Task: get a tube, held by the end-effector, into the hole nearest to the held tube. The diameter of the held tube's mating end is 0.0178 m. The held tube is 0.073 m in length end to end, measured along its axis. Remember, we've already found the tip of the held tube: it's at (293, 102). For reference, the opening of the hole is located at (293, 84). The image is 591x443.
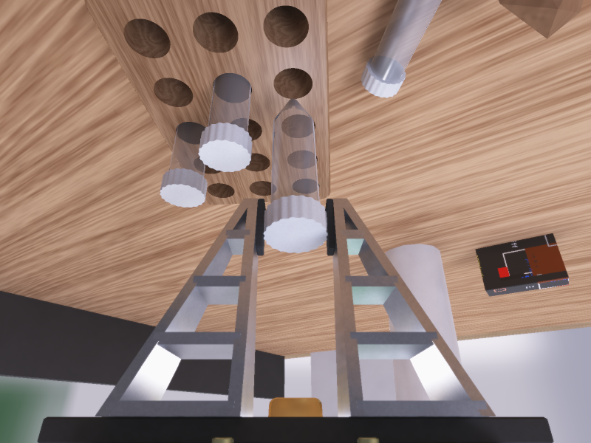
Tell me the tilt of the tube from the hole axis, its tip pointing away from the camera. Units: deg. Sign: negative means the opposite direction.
8
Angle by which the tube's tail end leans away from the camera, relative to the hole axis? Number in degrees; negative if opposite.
-8
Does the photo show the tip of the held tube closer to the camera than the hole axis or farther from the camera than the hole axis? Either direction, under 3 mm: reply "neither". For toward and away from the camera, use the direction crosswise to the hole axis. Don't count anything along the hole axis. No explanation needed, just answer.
neither
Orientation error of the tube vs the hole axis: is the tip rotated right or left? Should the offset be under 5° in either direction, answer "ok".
ok
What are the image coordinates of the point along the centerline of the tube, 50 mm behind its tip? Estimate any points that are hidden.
(294, 185)
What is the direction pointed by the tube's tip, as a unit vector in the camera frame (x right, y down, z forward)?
[-0.02, -0.81, 0.59]
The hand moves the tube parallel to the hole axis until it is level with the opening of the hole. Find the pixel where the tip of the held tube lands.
(293, 83)
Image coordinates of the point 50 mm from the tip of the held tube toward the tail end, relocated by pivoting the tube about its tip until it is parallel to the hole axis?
(292, 195)
